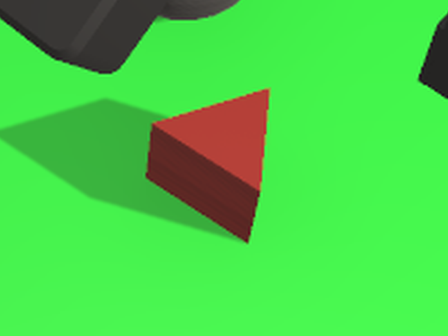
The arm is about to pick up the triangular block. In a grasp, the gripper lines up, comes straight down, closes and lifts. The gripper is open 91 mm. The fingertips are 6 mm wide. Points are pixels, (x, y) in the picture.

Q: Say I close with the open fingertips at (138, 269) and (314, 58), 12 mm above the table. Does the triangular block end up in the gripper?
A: Yes.
